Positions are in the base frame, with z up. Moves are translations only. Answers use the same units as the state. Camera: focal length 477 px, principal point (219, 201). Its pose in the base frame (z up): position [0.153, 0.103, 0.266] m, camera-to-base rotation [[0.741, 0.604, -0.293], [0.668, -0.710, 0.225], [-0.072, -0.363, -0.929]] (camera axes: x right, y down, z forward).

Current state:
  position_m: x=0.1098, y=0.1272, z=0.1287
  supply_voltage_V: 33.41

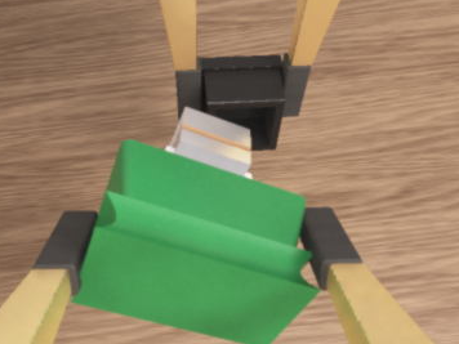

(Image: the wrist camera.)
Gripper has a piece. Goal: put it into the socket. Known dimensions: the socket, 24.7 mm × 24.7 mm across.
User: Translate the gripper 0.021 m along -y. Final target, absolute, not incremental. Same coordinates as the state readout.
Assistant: x=0.1098, y=0.1062, z=0.1287
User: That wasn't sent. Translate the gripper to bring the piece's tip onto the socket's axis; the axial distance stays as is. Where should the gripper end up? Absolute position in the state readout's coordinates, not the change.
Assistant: x=0.1235, y=0.1358, z=0.1065
